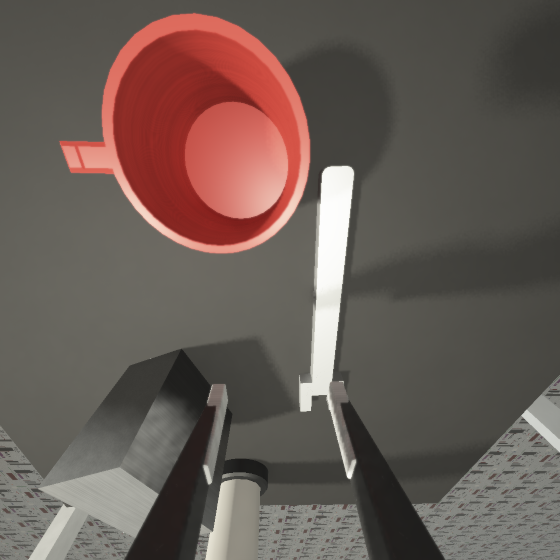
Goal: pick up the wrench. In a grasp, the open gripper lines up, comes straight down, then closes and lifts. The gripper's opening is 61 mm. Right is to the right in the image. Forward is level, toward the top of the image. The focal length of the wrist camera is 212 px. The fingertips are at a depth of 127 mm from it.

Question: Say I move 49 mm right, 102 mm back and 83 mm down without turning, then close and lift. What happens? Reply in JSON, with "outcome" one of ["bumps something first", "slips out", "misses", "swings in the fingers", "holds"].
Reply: {"outcome": "swings in the fingers"}
